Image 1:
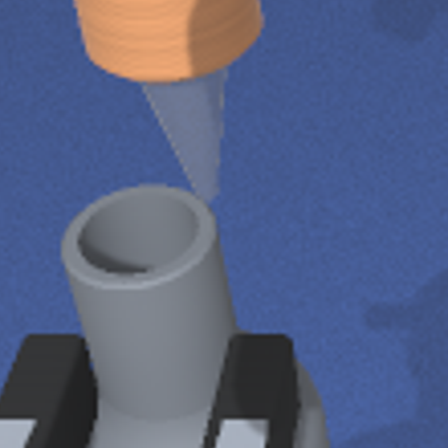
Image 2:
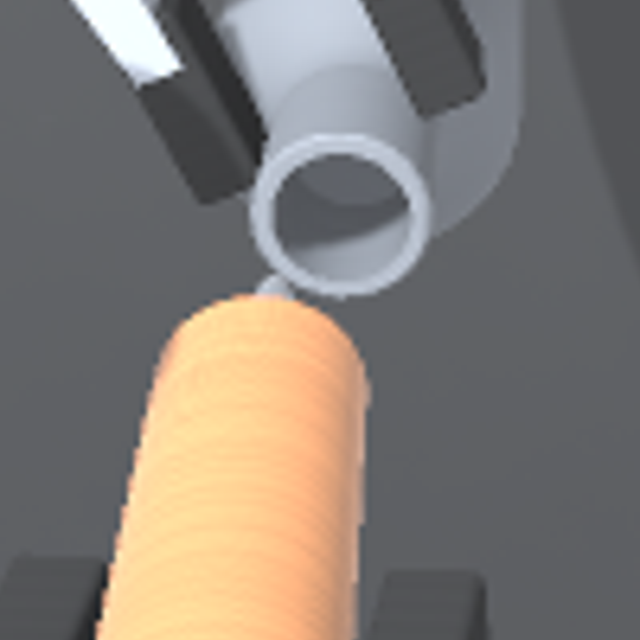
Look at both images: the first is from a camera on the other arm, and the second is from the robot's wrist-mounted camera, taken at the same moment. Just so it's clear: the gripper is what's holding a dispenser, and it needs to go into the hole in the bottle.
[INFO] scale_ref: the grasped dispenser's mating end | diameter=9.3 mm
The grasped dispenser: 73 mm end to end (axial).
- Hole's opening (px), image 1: (138, 232)
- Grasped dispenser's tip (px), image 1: (207, 195)
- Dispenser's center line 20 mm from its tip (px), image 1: (172, 22)
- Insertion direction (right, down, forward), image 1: [0.01, 0.77, 0.64]
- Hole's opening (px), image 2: (341, 218)
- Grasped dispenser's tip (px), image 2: (276, 284)
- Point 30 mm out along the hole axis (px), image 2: (314, 367)
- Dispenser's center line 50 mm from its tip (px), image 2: (232, 606)
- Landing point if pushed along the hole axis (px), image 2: (279, 271)
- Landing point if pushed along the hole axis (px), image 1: (211, 216)
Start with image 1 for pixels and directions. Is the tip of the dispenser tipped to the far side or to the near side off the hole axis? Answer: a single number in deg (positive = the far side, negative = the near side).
-3
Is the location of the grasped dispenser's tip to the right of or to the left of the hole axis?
Right
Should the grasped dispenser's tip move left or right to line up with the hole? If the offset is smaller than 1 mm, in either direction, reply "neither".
Left
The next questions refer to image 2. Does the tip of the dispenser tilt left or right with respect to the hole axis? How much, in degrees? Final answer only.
Left, 2°
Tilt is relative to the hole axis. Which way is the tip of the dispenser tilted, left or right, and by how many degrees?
Left, 2 degrees
